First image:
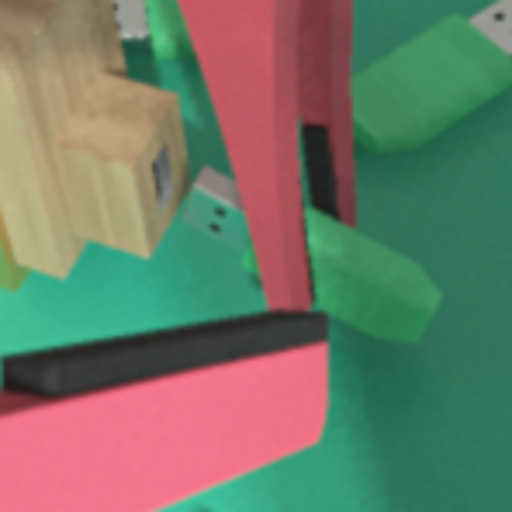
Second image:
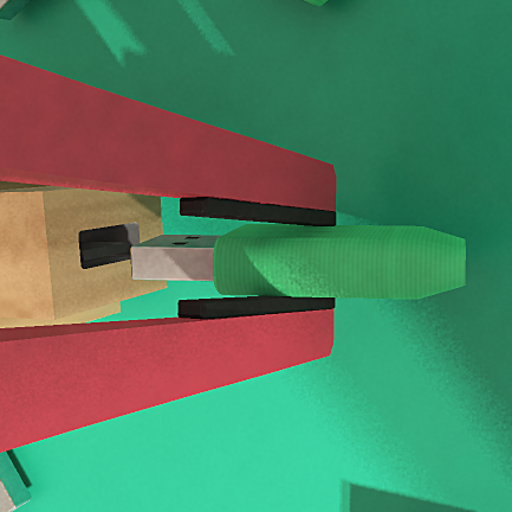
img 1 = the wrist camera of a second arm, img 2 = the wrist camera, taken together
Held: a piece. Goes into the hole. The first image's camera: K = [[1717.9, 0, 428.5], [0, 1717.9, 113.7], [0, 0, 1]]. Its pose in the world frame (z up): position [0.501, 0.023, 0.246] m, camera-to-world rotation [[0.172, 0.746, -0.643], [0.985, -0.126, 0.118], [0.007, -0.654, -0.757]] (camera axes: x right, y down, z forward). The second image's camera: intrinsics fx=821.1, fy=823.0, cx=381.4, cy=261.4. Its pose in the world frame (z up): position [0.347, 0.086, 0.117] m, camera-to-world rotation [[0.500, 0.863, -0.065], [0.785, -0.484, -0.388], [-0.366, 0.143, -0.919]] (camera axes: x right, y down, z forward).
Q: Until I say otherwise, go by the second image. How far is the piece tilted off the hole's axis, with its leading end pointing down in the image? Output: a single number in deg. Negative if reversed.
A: 0
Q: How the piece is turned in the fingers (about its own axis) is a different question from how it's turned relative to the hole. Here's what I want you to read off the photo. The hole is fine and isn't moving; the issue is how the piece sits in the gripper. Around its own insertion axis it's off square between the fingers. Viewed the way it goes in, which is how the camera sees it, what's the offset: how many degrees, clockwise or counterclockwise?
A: 10 degrees counterclockwise
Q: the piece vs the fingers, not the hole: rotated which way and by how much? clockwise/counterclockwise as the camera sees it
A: counterclockwise, 10°
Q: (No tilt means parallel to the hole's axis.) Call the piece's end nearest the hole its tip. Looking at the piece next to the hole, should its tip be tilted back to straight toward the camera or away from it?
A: Its tip should be tilted back away from the camera.
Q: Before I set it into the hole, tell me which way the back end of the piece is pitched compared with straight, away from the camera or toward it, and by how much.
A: Away from the camera by 16°
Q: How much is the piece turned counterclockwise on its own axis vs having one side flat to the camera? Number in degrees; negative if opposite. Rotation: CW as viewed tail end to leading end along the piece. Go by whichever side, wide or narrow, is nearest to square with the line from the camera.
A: 10
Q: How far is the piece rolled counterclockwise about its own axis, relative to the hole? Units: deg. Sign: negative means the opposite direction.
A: 1
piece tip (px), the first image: (193,193)
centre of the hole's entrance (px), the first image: (163,177)
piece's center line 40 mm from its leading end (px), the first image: (408,307)
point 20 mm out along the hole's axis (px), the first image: (273,211)
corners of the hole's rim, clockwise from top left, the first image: (165,141), (174,189), (160,212), (151,164)
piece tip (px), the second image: (147,256)
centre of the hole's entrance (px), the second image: (111,244)
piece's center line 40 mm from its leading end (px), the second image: (435,261)
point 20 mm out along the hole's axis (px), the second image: (232,246)
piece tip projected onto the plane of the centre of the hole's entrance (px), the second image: (110,255)
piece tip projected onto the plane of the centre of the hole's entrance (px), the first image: (158,182)
